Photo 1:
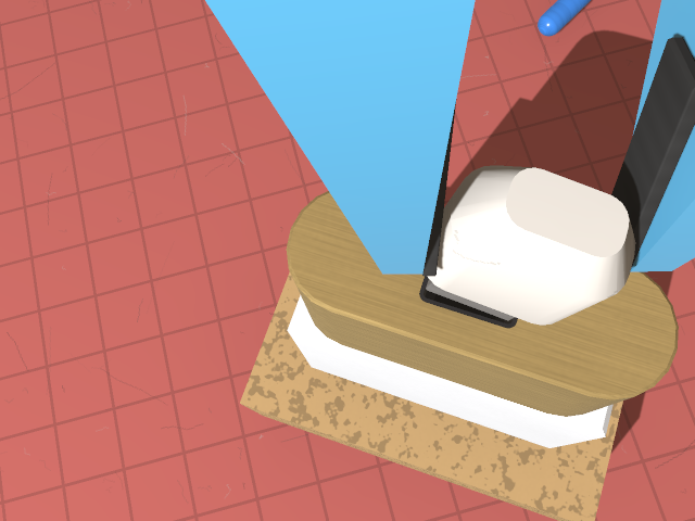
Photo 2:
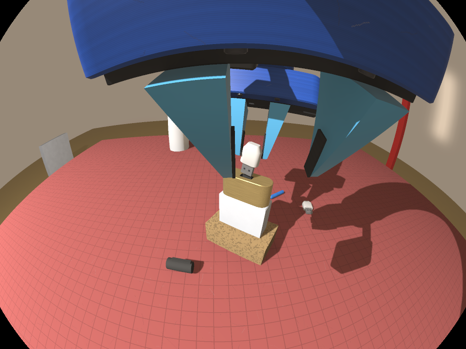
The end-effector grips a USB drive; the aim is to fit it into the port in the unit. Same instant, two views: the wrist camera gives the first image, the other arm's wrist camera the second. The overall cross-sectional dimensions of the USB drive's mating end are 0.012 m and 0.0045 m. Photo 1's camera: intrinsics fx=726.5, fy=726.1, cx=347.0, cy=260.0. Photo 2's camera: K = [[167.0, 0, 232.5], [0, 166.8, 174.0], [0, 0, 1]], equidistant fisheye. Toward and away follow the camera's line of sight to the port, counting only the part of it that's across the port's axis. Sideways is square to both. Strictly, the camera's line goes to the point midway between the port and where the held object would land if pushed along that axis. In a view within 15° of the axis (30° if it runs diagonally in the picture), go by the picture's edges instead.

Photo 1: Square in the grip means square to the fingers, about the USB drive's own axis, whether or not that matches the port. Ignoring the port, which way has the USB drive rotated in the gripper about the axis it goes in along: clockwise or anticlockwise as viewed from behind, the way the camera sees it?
clockwise
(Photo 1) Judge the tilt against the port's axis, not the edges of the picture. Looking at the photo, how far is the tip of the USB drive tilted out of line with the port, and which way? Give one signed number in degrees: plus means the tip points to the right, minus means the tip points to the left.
-9°
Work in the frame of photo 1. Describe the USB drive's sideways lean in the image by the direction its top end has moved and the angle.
Right, 9°
